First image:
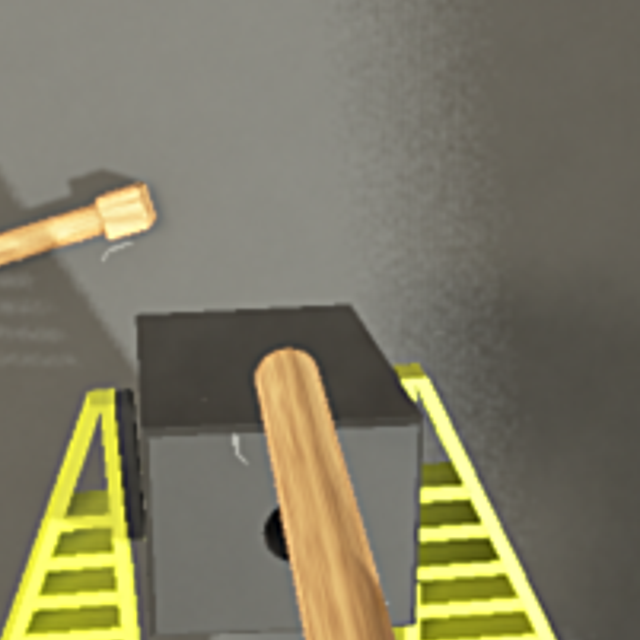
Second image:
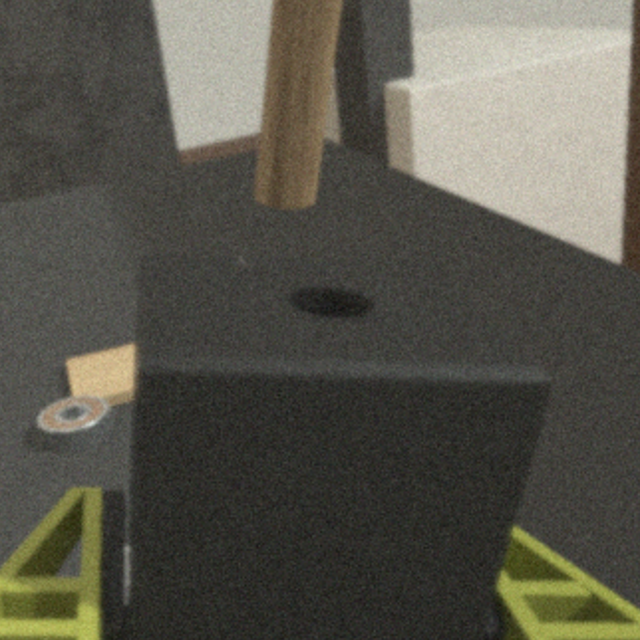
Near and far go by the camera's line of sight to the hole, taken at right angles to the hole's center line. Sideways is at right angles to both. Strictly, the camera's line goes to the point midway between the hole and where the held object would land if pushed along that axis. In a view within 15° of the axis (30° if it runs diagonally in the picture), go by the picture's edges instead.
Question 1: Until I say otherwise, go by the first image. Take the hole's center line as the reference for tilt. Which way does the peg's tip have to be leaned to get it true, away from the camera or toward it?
Away
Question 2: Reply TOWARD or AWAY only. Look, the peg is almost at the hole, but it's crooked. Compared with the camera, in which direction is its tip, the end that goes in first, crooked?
TOWARD
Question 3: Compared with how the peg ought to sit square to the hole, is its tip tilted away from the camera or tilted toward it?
Toward it
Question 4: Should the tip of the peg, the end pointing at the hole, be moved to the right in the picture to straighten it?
No
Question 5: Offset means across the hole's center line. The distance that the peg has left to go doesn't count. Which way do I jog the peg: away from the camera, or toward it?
away
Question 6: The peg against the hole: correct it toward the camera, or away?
away
